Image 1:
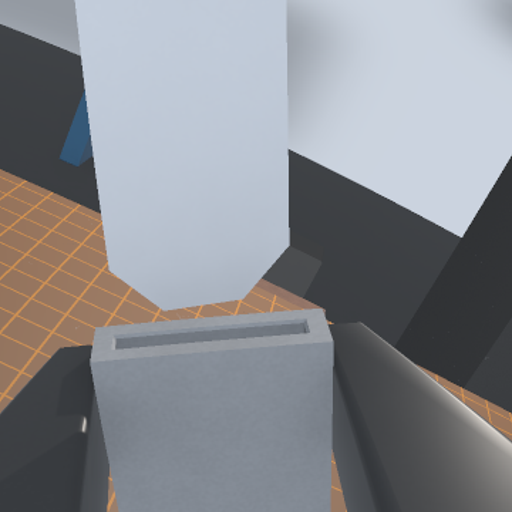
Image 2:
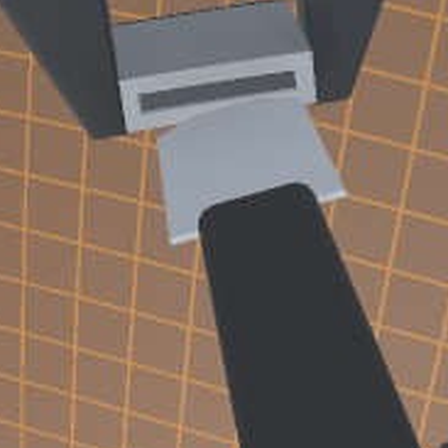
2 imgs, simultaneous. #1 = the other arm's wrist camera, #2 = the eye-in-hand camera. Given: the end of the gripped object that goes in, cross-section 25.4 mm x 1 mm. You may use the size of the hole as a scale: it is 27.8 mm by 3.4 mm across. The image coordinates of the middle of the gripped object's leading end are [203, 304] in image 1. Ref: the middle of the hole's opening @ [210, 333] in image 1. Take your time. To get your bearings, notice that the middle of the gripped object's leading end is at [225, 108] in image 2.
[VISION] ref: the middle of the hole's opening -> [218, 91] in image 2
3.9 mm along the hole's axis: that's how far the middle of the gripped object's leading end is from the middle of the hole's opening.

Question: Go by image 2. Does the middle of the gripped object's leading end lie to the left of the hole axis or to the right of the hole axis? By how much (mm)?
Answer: right, 0.4 mm

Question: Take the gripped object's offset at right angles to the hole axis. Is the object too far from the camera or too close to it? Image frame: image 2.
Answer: Too far from the camera, by 2.1 mm.

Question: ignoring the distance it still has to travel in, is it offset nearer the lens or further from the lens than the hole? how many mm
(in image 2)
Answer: further from the lens, 2.1 mm

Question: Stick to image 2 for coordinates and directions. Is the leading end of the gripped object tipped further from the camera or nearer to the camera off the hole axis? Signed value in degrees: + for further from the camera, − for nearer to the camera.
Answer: 4

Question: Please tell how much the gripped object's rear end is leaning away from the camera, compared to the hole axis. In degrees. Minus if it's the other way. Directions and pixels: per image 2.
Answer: -4

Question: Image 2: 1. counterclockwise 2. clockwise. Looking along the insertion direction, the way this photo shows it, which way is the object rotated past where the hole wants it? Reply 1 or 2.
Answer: 1

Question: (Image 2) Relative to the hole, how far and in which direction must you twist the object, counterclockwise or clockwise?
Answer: Twist it 7° clockwise.
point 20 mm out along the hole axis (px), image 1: [199, 204]
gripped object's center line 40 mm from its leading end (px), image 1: [183, 29]
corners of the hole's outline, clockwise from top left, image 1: [115, 336], [303, 320], [306, 331], [114, 348]
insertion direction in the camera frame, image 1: [0.04, 0.81, 0.59]
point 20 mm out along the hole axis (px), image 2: [229, 130]
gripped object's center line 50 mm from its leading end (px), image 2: [253, 201]
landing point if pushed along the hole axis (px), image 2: [223, 100]
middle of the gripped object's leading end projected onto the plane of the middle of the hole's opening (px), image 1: [205, 327]
